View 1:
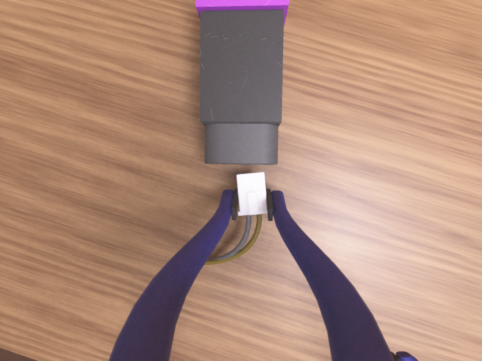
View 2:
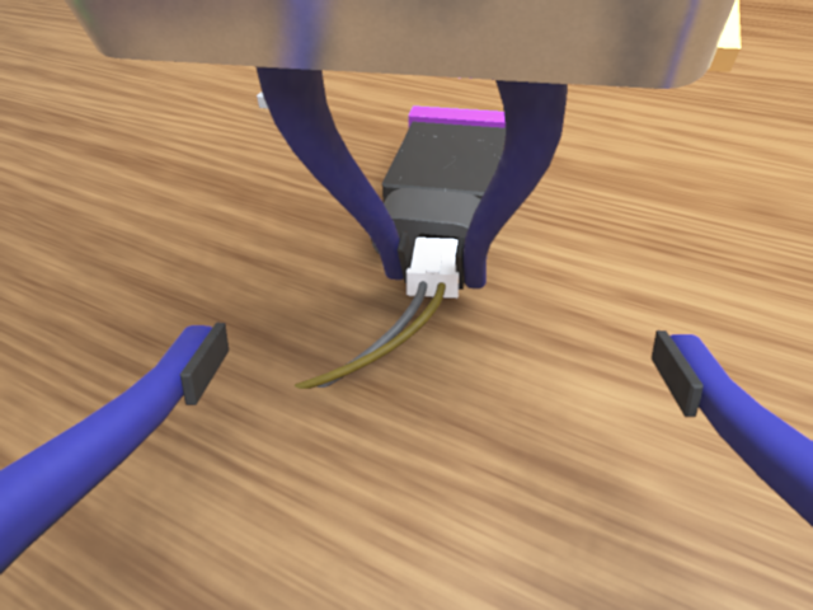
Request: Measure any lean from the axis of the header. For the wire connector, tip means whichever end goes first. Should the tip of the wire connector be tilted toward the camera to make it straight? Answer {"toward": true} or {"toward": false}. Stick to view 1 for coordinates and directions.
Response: {"toward": true}

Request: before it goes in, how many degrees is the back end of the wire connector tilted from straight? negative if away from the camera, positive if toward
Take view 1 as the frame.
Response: +4°

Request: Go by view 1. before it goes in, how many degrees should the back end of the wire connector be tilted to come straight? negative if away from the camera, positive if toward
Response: -4°

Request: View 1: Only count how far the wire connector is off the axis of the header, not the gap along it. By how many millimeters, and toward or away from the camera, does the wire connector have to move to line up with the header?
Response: 2.2 mm away from the camera.

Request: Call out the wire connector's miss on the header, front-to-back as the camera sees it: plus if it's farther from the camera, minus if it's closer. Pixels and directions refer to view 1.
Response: -2.2 mm

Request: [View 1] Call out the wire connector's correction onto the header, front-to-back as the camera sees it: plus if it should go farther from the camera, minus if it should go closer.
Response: +2.2 mm

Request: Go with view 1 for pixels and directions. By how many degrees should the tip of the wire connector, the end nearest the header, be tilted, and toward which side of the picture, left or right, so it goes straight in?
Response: 6° to the right
